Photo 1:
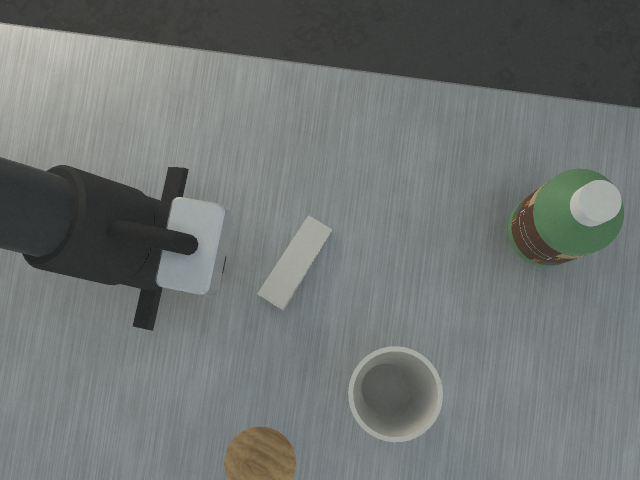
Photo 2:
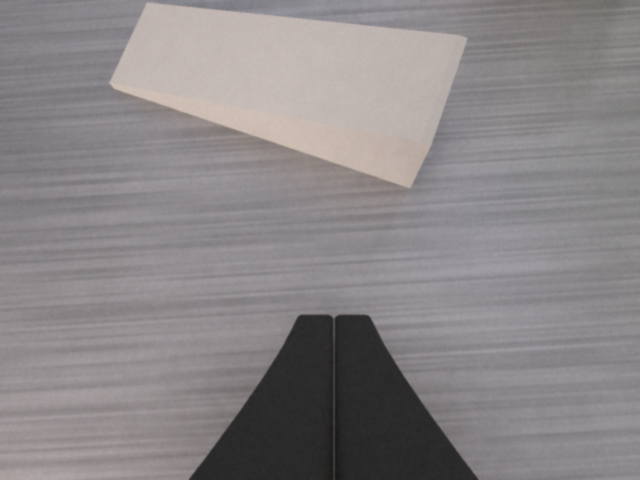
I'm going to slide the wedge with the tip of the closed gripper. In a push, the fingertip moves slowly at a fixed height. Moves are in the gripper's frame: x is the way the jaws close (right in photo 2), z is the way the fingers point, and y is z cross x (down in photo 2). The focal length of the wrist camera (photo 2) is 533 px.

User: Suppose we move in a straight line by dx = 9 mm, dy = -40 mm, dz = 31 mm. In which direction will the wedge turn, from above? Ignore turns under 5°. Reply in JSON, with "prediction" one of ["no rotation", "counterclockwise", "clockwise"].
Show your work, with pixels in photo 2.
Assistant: The push goes from (333, 329) to (378, 89).
In photo 2, it goes mostly up.
The center of mass is at (313, 90). Projected to the push's height, it's at (312, 77).
The push's line passes right of the center of mass.
Pushing up, right of the center of mass, turns it counterclockwise.
Answer: {"prediction": "counterclockwise"}
